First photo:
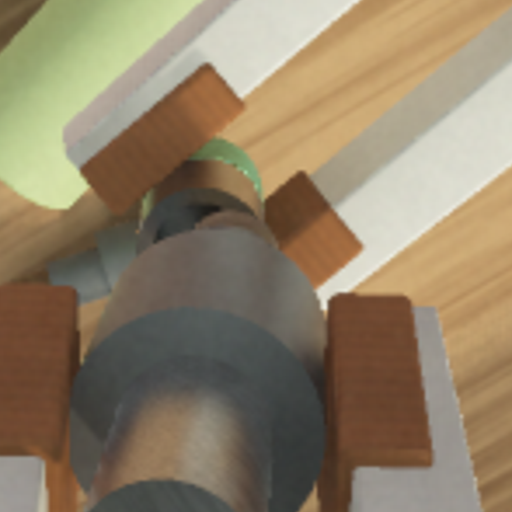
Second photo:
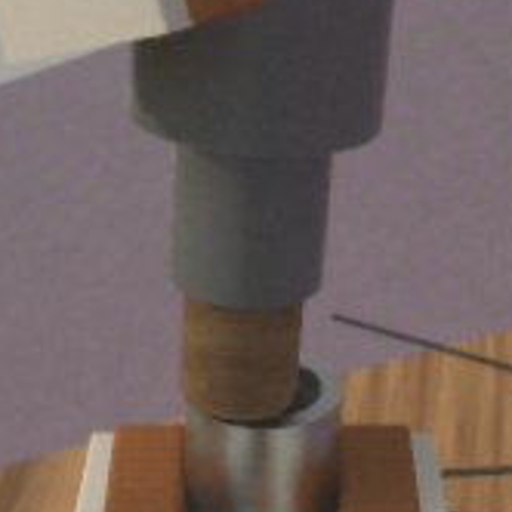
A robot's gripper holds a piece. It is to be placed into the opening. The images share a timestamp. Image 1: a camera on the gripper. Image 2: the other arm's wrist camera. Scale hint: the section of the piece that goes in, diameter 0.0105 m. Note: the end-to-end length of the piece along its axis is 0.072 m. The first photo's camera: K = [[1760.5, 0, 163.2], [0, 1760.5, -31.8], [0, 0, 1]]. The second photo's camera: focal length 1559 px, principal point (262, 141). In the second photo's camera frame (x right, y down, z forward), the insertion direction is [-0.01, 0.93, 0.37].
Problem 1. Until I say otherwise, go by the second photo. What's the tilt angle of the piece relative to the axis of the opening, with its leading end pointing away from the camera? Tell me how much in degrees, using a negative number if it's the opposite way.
-2.8

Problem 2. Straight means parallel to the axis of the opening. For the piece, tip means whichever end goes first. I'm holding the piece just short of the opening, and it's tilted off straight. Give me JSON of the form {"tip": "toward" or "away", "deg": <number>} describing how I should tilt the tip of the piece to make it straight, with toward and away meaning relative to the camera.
{"tip": "away", "deg": 2.8}

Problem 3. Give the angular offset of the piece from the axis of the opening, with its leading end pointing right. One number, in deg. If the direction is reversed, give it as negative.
-3.2

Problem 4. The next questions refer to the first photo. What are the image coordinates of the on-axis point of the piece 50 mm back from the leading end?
(192, 441)

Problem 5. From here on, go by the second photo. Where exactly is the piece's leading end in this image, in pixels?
(237, 393)

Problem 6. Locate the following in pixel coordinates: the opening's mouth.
(263, 386)

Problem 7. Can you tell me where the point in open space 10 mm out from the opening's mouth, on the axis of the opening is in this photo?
(264, 288)

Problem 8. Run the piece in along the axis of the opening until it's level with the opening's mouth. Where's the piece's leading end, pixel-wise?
(237, 399)

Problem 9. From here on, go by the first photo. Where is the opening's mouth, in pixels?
(202, 250)

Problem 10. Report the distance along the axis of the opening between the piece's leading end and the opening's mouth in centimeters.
0.07 cm

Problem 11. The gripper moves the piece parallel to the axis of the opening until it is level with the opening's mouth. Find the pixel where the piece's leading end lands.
(231, 254)

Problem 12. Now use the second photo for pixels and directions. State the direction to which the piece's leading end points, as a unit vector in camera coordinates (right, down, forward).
[-0.06, 0.95, 0.32]

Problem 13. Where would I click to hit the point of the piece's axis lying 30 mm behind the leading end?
(258, 69)

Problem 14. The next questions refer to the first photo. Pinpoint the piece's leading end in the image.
(232, 256)

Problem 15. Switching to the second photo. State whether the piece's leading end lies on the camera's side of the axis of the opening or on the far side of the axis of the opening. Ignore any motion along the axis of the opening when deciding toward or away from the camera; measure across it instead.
Camera's side

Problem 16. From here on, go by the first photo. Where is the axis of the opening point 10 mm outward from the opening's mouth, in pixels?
(201, 280)
